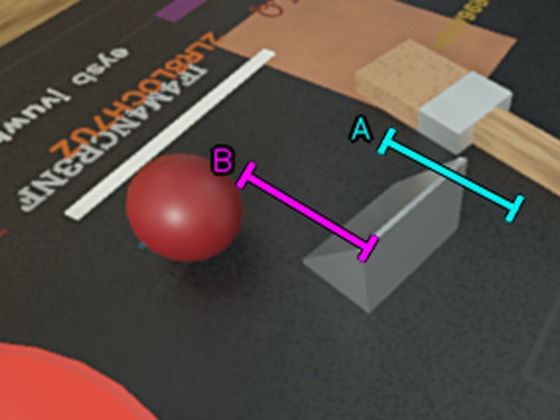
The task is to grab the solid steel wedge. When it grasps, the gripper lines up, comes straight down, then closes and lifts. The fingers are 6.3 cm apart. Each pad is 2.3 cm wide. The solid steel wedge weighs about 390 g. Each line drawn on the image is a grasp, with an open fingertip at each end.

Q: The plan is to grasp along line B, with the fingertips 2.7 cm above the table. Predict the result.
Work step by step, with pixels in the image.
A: Open fingertips: [245, 175] and [368, 248]
Way in: a finger hits the solid steel wedge at [398, 214].
Answer: A finger hits the solid steel wedge on the way in.
